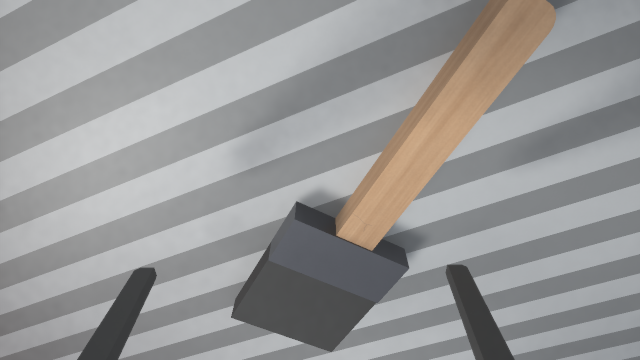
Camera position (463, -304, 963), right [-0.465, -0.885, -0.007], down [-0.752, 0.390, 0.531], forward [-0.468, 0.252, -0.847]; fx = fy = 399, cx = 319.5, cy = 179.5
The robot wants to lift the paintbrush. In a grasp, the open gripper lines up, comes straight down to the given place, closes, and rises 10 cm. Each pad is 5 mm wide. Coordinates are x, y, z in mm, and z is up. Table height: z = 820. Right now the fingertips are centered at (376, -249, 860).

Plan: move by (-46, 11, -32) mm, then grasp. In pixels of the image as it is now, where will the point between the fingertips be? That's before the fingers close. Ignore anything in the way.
(329, 291)

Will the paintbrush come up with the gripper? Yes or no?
Yes
